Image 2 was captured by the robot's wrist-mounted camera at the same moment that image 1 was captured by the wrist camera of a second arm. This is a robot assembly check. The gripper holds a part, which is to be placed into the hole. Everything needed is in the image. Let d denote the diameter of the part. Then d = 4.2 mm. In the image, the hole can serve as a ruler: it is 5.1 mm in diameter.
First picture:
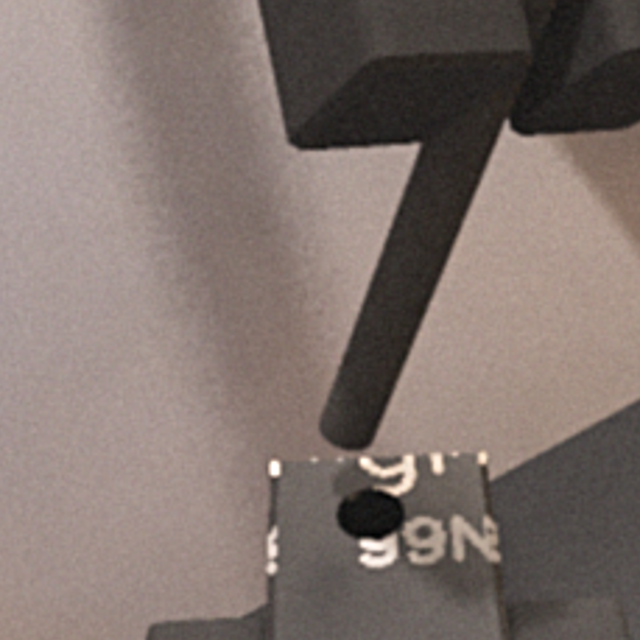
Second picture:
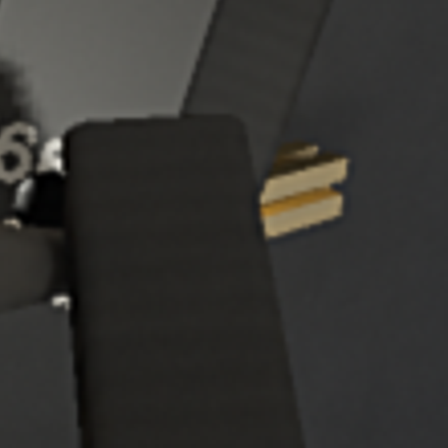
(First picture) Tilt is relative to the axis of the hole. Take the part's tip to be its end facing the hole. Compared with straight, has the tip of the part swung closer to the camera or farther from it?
closer

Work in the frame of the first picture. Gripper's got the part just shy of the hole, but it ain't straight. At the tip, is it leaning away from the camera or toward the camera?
Toward

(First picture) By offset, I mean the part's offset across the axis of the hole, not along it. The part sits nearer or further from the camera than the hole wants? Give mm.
Further, 3.5 mm.

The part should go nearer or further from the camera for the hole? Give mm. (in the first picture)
Nearer, 3.5 mm.

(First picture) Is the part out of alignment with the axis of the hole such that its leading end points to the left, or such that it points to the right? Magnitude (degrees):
19.7° left

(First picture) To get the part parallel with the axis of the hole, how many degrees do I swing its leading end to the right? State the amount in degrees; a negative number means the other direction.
19.7

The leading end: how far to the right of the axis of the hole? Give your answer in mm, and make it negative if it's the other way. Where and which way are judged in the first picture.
-1.4

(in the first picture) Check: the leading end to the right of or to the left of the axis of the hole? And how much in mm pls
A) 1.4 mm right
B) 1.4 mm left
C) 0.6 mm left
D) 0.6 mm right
B
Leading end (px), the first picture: [346, 431]
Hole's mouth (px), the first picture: [370, 514]
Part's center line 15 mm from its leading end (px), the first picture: [412, 261]
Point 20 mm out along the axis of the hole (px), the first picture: [357, 301]
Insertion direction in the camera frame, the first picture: [0.01, 0.64, 0.77]
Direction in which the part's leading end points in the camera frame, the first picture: [-0.32, 0.67, 0.66]
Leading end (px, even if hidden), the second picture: [71, 263]
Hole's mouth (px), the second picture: [50, 206]
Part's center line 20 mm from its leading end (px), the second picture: [41, 265]
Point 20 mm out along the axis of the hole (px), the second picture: [130, 214]
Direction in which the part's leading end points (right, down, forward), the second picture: [0.11, 0.16, 0.98]
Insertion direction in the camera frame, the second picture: [-0.23, 0.11, 0.97]
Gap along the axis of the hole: 5.2 mm
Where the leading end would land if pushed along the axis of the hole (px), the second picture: [52, 259]
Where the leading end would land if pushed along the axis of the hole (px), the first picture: [350, 480]
